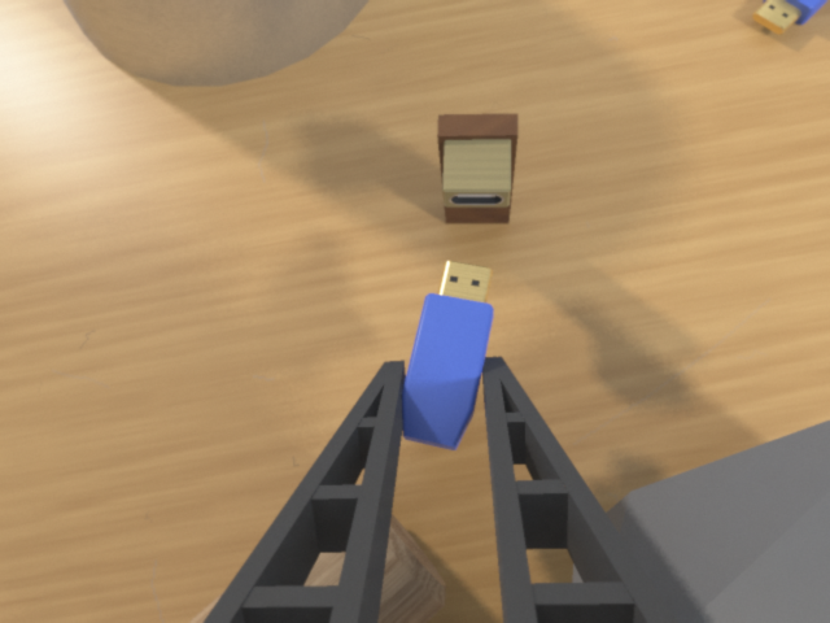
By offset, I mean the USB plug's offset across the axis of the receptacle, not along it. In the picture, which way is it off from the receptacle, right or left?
left

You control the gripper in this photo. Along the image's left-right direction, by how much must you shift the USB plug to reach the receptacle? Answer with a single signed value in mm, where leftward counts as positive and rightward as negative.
-1.1 mm

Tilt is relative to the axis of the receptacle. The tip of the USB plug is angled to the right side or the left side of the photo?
It is angled to the right side.
